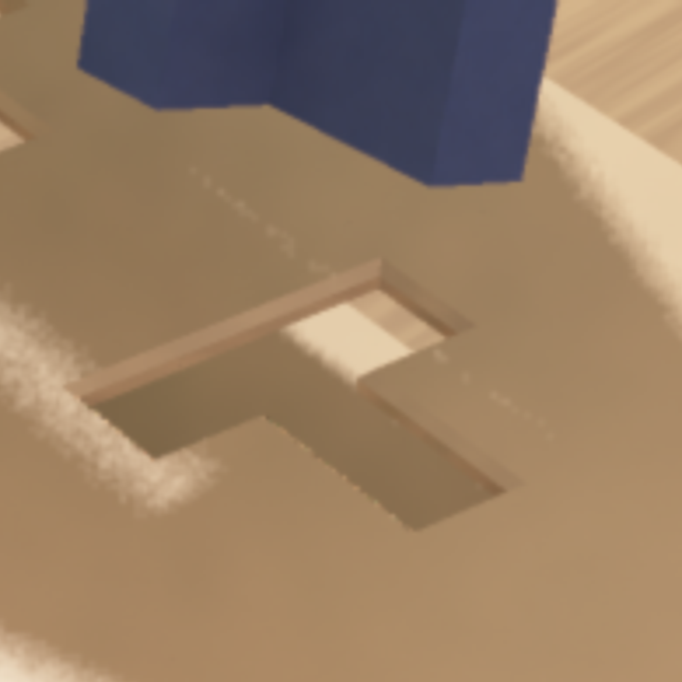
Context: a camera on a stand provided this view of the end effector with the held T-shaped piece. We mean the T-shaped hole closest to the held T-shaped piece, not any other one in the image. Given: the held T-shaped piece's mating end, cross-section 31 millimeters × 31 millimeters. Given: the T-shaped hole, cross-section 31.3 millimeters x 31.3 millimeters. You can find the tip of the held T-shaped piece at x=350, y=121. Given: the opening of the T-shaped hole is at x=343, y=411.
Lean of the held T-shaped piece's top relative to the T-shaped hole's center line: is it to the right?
Yes

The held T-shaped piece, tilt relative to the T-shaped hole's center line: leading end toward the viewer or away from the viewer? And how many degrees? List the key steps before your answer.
If it were straight, the held T-shaped piece would be seen about 60° from end-on
It's seen about 75° from end-on
Its top leans 75 - 60 = 15° away from the viewer, so its leading end points toward the viewer
=> Toward, 15°

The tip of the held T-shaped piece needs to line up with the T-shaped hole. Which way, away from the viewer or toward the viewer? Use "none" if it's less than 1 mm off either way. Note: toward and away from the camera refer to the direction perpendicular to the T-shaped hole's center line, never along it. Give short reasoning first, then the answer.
Leading end at x=350, y=121, T-shaped hole at x=343, y=411
Gap along the axis ≈ 25.5 mm
Pushed straight in, it lands at x=342, y=394
Its miss has a component of 16.5 px away from the viewer
Scale that way ≈ 6.93 px/mm
Offset = 16.5 / 6.93 = 2.4 mm
=> Toward
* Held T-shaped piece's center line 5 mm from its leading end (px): x=361, y=58
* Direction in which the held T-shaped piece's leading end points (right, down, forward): [-0.15, 0.88, 0.46]
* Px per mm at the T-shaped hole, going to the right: 12.3
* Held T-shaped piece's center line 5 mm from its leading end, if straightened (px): x=351, y=64
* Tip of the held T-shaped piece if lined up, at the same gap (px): x=351, y=137
